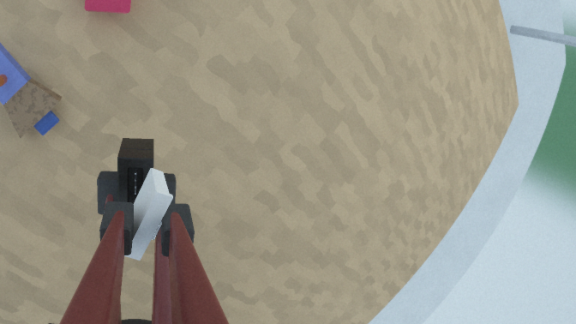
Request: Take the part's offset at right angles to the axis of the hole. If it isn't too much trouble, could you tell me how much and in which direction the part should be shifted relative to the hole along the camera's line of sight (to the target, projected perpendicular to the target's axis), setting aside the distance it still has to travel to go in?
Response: 1.3 mm away from the camera
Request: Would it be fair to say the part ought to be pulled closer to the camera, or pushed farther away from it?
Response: pushed
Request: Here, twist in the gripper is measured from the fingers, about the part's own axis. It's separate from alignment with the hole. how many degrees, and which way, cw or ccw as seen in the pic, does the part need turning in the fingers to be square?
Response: 22° ccw
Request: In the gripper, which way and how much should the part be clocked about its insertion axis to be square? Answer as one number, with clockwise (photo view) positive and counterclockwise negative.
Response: -22°
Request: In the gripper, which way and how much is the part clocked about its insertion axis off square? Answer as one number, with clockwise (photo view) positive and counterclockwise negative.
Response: 22°
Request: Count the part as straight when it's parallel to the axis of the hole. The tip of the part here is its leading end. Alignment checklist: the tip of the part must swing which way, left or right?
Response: right
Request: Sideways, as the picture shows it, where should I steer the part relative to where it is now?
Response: Further left
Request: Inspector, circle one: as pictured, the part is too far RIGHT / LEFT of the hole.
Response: Right
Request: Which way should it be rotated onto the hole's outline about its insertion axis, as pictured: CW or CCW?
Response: CCW
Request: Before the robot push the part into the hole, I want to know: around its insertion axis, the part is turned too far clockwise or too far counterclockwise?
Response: Too far clockwise
